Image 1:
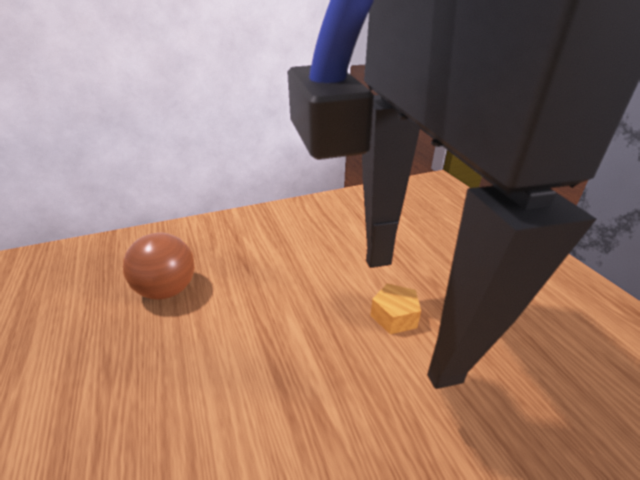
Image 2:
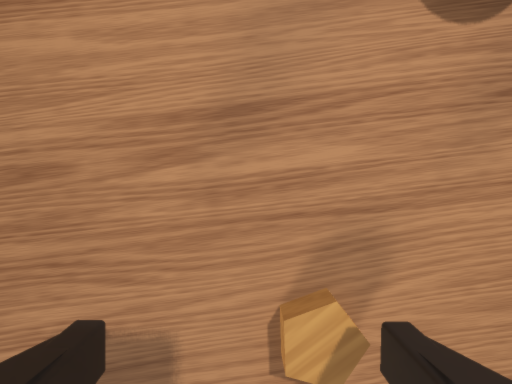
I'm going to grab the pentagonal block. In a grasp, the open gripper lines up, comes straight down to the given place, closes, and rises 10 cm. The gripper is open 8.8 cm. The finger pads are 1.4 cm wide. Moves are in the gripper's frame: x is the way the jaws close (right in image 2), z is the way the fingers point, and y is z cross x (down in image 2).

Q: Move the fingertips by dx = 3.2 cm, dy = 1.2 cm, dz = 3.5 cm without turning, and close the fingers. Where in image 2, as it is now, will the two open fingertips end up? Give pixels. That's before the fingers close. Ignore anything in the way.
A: [216, 335] and [423, 336]

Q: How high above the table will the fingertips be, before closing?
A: 0.3 cm

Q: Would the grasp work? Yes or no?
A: Yes

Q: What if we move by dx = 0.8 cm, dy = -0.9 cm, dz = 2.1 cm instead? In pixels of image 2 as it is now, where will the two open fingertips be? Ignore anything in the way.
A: [150, 297] and [381, 299]
